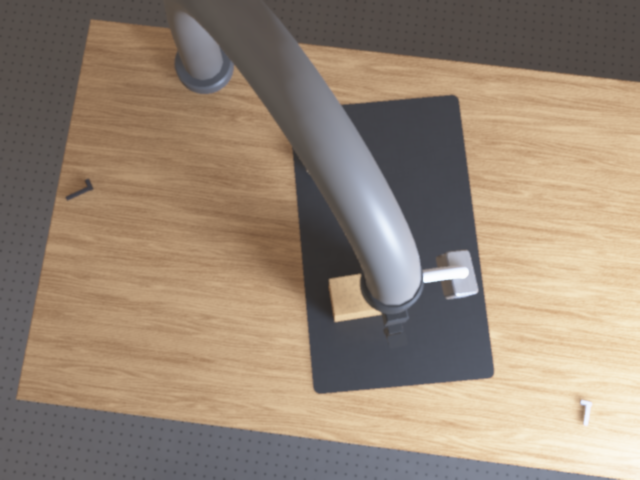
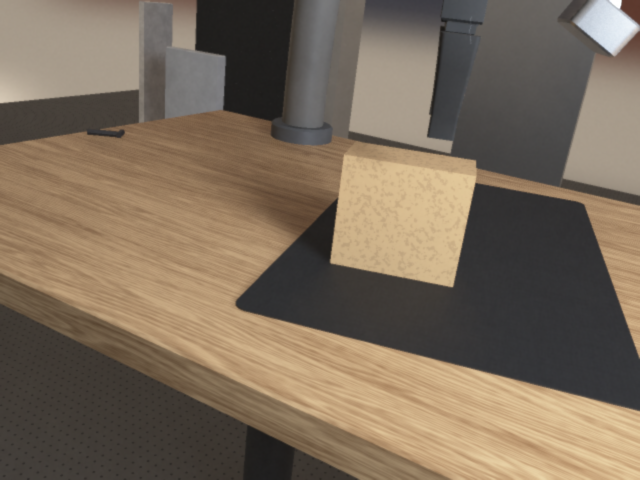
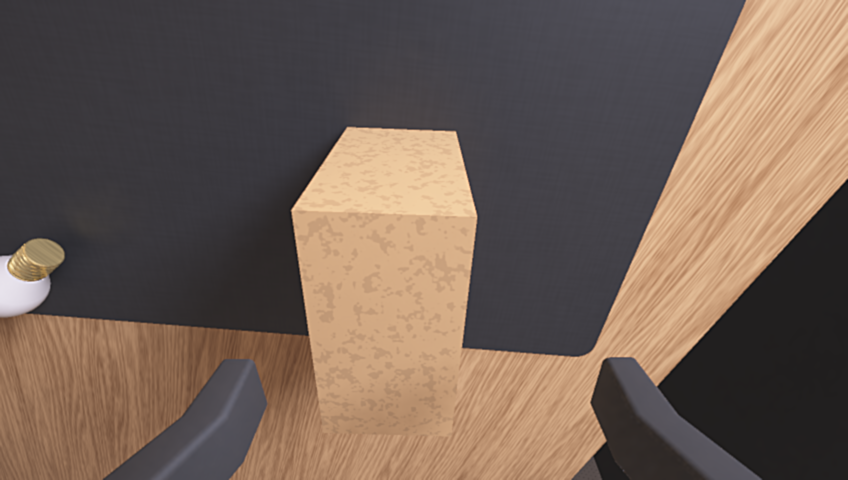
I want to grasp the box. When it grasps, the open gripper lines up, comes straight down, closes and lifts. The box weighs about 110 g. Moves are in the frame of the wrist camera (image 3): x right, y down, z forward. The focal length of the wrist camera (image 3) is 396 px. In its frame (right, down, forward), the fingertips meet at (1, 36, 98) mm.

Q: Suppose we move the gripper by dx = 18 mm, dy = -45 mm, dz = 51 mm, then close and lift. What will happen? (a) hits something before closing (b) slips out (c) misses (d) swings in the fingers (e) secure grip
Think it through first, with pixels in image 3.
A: Open fingertips: (363, 214) and (583, 212)
Their height above the table: 51 mm
Way in: a finger hits the box at (343, 250).
Answer: a
